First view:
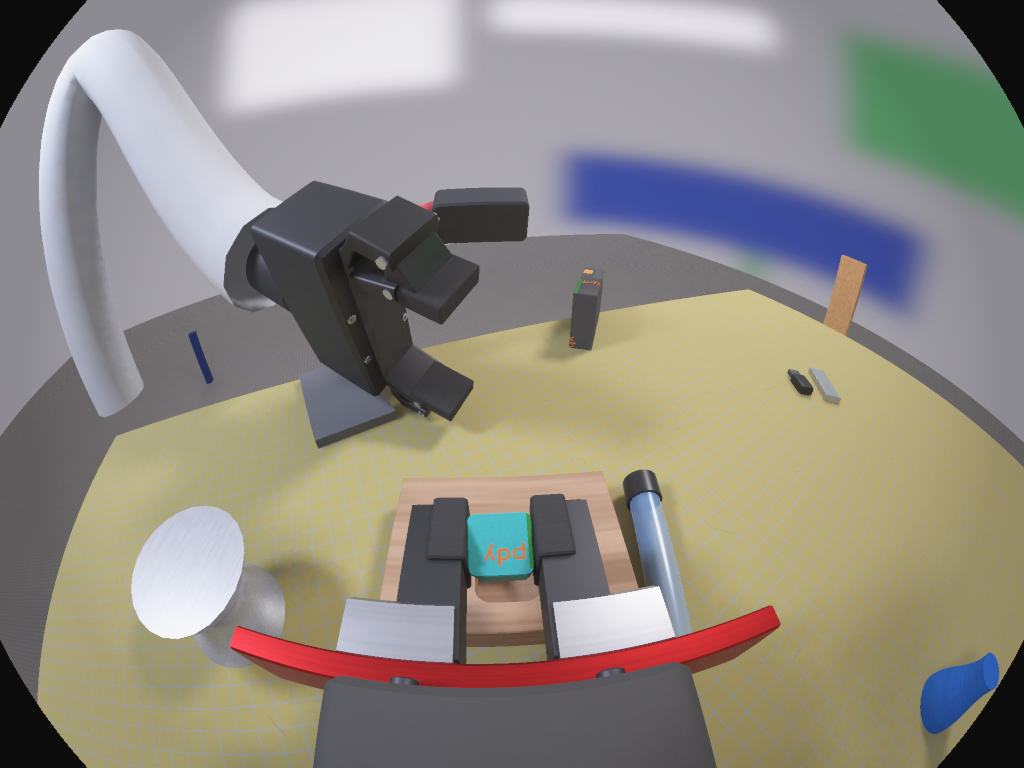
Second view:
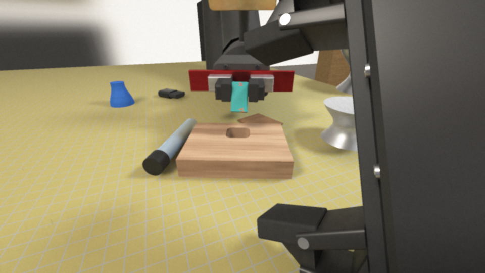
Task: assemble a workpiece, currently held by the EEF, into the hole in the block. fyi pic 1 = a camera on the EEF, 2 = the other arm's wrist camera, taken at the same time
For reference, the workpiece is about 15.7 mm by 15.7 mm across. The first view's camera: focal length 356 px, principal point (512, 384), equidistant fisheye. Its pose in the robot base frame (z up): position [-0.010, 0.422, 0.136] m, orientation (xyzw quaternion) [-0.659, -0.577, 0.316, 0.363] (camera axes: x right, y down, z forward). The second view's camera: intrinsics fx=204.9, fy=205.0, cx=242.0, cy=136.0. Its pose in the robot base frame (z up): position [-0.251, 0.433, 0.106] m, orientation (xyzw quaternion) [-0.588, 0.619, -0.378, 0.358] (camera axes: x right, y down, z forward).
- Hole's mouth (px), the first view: (507, 573)
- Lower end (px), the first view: (503, 556)
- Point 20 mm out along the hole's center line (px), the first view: (506, 545)
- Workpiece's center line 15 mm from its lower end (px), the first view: (501, 550)
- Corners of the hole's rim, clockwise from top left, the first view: (475, 548), (536, 545), (542, 600), (474, 603)
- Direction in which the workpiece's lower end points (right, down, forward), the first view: [0.01, 0.56, 0.83]
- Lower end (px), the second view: (239, 112)
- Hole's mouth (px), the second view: (238, 132)
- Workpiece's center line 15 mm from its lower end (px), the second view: (239, 96)
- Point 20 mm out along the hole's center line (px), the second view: (237, 113)
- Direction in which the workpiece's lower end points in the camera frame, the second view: [-0.04, 1.00, 0.07]
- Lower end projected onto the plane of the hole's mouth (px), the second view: (239, 130)
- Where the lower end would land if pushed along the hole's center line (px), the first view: (504, 583)
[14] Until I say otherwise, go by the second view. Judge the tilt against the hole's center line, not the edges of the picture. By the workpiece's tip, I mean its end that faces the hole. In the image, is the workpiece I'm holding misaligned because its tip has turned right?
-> No
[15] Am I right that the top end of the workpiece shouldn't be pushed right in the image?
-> Yes
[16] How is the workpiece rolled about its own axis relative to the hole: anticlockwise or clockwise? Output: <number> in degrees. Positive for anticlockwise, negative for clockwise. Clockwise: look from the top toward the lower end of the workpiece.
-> 0
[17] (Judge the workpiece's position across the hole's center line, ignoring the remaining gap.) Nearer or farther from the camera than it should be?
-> farther
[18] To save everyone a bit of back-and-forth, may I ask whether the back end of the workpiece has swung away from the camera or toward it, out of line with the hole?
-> Away
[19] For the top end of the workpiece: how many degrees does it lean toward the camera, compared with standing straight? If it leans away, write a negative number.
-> -23°
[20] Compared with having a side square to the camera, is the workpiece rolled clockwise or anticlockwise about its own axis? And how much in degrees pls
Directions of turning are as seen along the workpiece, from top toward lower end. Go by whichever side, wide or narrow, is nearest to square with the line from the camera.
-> Can't tell exactly from this view: probably between 13 degrees clockwise and 16 degrees anticlockwise. I'd look again from closer, or from another side.
